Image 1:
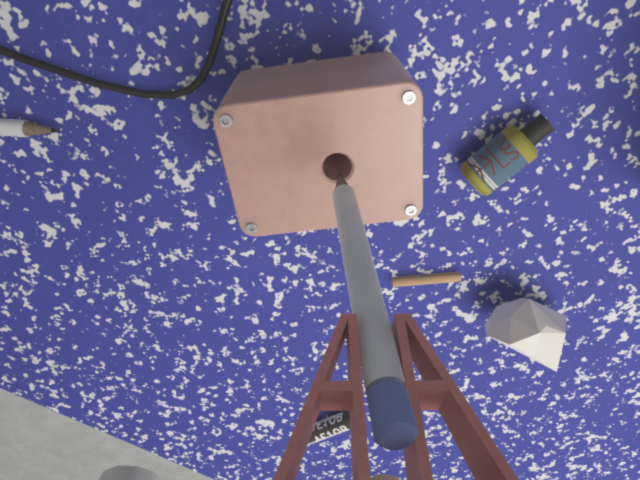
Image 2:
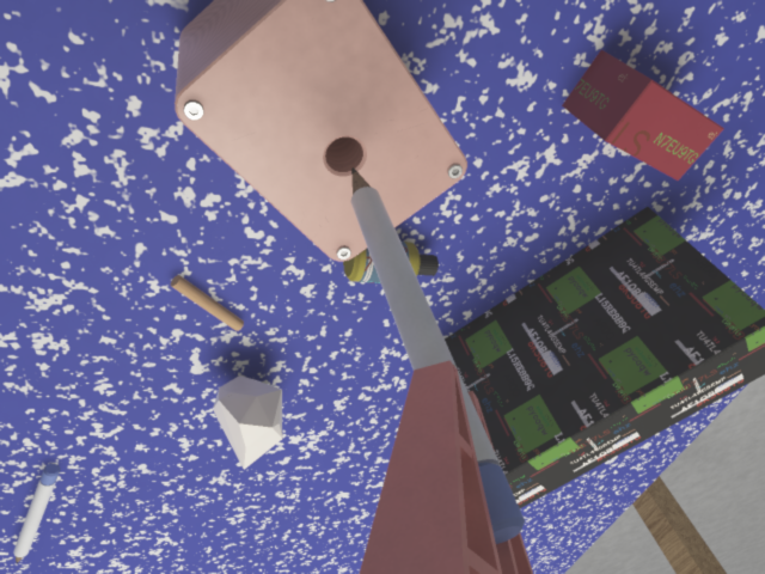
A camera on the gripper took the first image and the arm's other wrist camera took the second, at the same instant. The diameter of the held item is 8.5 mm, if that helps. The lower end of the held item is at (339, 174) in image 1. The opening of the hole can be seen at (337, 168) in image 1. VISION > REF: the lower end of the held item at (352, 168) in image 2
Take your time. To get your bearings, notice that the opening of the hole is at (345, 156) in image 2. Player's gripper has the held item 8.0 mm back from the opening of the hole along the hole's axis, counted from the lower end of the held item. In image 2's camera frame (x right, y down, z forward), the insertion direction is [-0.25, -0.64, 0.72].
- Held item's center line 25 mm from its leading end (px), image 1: (346, 206)
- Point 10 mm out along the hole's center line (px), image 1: (338, 178)
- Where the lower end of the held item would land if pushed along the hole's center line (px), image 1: (338, 166)
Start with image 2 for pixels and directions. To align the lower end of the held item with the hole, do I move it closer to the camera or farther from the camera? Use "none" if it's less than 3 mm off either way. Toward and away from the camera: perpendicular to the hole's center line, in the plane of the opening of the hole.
none
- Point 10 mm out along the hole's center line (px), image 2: (351, 171)
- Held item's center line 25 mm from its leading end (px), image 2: (372, 217)
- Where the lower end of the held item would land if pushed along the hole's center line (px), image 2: (347, 156)
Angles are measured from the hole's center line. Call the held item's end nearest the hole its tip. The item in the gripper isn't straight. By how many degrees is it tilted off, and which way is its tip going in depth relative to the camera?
3°, tip toward the camera
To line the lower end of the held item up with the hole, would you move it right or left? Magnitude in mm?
0.7 mm left
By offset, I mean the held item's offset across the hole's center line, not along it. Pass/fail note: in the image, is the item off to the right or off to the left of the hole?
Off to the right
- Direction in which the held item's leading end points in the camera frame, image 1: [-0.06, -0.56, 0.83]
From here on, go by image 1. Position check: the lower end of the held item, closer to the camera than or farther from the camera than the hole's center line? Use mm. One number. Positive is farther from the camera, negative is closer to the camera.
-0.6
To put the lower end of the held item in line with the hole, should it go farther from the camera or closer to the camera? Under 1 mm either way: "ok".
ok
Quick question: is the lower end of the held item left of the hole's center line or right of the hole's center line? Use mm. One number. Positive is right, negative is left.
+0.6
